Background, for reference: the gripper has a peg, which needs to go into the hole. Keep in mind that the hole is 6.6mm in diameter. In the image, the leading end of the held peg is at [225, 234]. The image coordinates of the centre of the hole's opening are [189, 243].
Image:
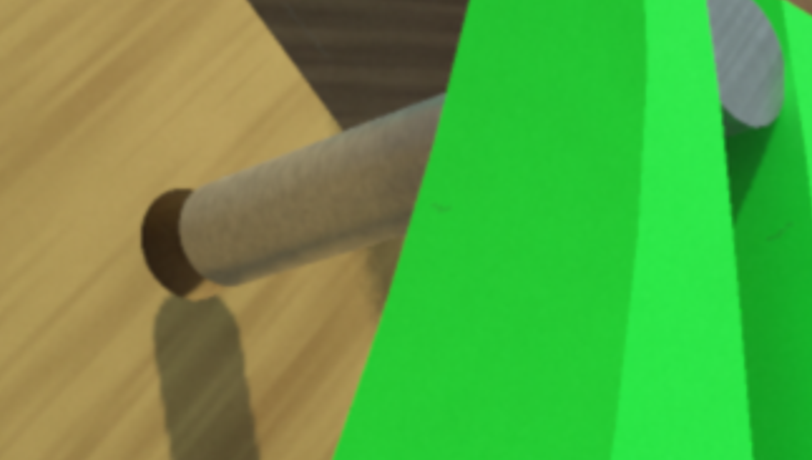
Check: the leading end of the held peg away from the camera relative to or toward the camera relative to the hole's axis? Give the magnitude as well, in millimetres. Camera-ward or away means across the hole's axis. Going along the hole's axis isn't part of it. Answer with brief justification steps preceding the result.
Leading end at [225, 234], hole at [189, 243]
Gap along the axis ≈ 4.1 mm
Pushed straight in, it lands at [183, 248]
Its miss has a component of 7.4 px toward the camera
Scale that way ≈ 14.21 px/mm
Offset = 7.4 / 14.21 = 0.5 mm
So: toward, 0.5 mm
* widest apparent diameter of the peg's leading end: 107 px
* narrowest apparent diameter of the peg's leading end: 86 px
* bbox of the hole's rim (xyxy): [140, 188, 236, 299]
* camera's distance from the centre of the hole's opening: 9.8 cm
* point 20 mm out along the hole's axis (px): [422, 163]
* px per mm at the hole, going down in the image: 17.3
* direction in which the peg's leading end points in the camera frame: [-0.73, 0.22, 0.64]
